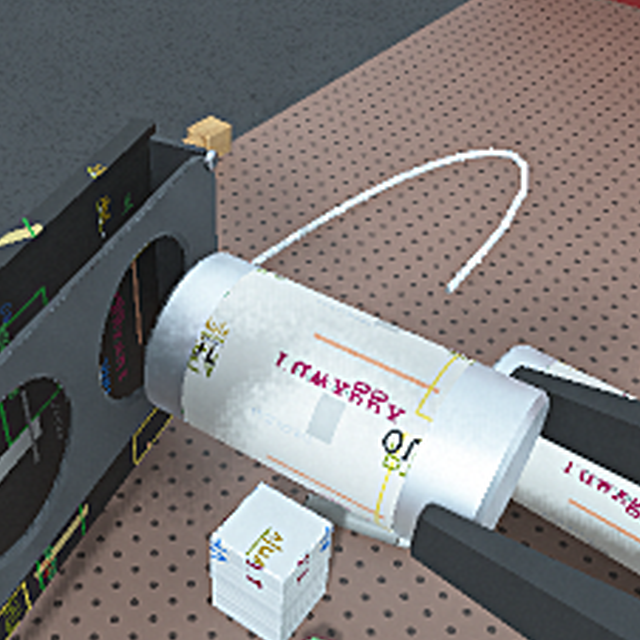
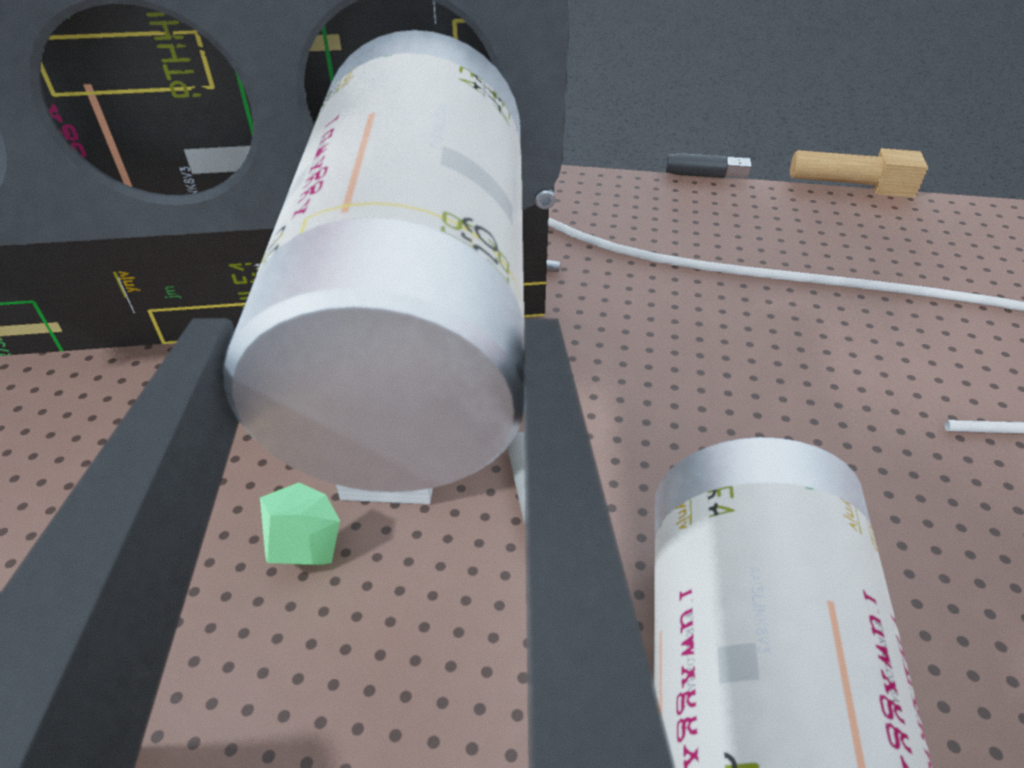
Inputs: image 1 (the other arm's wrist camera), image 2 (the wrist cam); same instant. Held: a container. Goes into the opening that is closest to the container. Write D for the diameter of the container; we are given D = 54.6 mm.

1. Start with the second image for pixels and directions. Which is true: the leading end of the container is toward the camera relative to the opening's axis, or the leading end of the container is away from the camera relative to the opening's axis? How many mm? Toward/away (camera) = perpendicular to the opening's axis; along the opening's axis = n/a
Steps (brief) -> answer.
The second image: leading end at (424, 127), opening at (402, 98)
The first image: leading end at (189, 328), opening at (149, 320)
Let g be the gap along the axis, d the offset away from the second image's camera, and s the offset to the right in the second image
s ≈ 5.9 mm
In the second image it looks 7.4 mm out along the axis: 0.38 g + 0.92 d - 0.03 s = 7.4
In the first image it looks 13.3 mm out along the axis: 0.91 g + 0.28 d + 0.3 s = 13.3
Solving: g = 11.6 mm, d = 3.4 mm
Answer: 3.4 mm away
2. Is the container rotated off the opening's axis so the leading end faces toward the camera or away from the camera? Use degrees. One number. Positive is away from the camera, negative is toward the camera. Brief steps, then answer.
If it were straight, the container would be seen about 25° from end-on
It's seen about 28° from end-on
Its back end leans 28 - 25 = 3° away from the camera, so its leading end points toward the camera
Answer: -3
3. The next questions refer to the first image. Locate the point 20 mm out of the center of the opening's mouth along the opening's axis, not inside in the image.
(204, 338)
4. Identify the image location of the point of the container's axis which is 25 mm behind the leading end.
(255, 360)
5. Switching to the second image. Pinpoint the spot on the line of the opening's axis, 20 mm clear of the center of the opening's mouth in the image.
(403, 129)
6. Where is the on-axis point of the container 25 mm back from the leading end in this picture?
(416, 173)
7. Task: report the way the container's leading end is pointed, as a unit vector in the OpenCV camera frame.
[0.00, -0.73, 0.69]
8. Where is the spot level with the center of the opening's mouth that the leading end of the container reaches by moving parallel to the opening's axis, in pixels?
(423, 110)
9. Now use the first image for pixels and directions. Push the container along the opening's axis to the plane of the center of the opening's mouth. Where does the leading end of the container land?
(158, 318)
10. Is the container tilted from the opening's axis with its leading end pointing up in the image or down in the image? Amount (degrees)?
6° up
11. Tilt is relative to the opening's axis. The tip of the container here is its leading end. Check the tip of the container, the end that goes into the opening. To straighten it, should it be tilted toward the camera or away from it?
Toward the camera
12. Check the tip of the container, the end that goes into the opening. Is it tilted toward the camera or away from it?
Away from it
